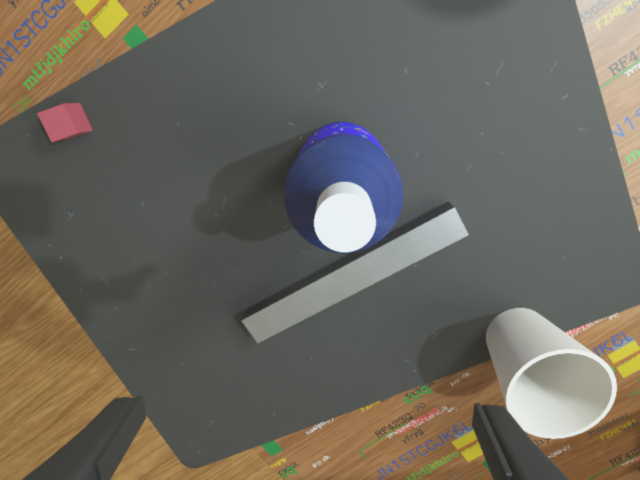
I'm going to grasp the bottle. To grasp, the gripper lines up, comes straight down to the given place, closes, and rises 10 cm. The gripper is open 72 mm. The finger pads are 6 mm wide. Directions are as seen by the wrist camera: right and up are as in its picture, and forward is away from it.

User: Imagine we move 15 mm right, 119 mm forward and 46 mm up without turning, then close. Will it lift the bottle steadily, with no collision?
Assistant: Yes
